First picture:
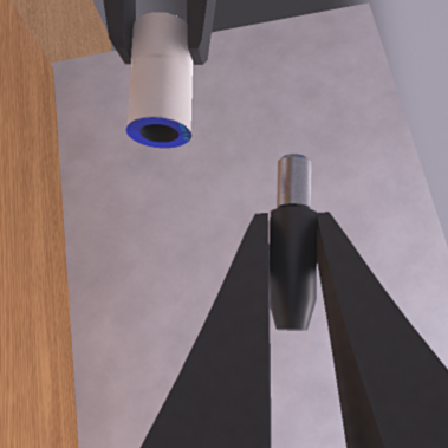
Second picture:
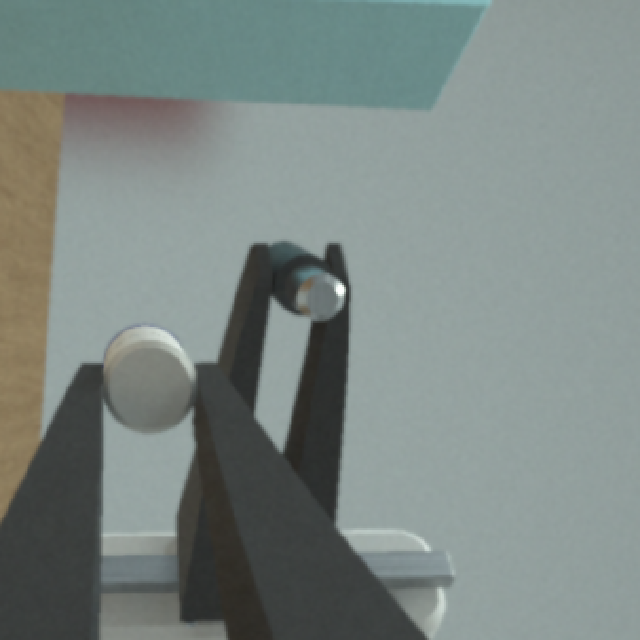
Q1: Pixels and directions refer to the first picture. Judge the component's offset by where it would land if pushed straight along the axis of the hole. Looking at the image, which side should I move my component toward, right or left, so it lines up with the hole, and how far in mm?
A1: Left, 31.7 mm
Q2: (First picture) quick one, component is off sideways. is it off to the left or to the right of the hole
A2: to the right
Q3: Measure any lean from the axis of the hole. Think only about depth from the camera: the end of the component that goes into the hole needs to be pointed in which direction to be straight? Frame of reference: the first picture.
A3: Away from the camera
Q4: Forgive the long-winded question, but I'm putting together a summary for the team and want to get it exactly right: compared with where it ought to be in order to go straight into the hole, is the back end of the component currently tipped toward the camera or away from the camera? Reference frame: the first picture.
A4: Away
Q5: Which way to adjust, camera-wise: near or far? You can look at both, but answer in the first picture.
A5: Near.
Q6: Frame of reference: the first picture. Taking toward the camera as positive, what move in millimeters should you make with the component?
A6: 9.1 mm
